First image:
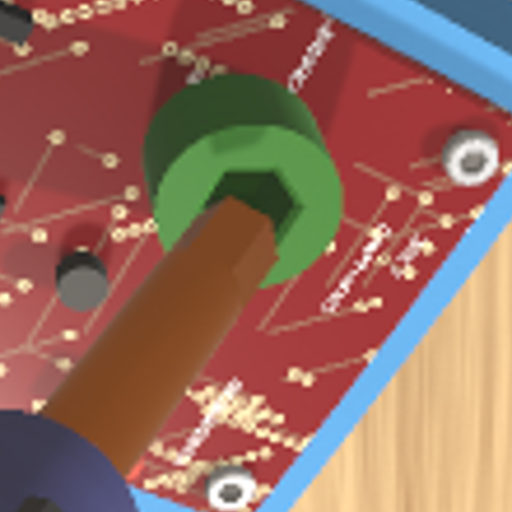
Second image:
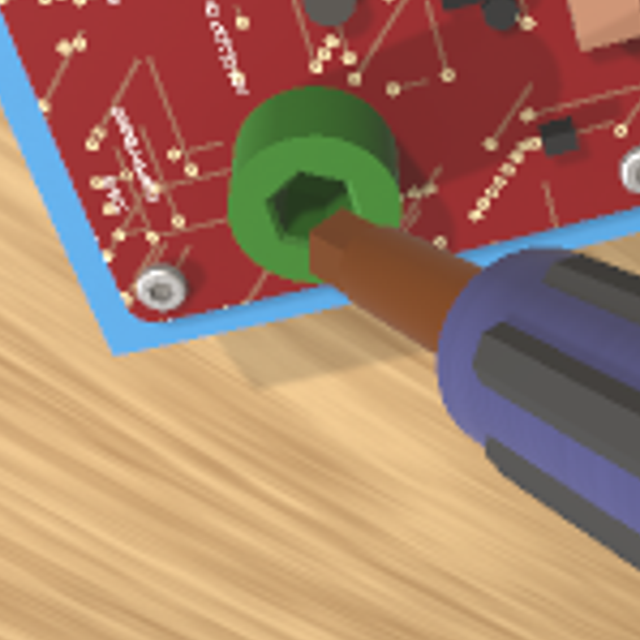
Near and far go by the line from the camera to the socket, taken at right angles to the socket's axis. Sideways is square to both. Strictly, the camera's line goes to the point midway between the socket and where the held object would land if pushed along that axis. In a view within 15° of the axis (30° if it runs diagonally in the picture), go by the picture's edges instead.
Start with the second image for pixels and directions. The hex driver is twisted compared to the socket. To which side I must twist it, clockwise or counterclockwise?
Counterclockwise

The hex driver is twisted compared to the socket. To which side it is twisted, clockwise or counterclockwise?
Clockwise

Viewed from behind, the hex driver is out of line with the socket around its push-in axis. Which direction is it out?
Clockwise

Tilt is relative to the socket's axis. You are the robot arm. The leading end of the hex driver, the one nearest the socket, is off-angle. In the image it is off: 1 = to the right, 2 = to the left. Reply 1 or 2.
2

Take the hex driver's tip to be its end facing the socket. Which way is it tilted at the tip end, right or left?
left

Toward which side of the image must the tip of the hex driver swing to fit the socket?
Right

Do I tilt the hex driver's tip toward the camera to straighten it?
Yes.

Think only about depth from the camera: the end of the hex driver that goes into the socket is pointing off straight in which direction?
Away from the camera

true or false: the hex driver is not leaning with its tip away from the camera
false

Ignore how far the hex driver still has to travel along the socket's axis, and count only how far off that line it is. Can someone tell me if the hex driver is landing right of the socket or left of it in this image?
It's landing right of it.

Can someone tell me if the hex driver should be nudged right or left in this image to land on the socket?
It should be nudged left.

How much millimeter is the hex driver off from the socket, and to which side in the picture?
2.7 mm to the right
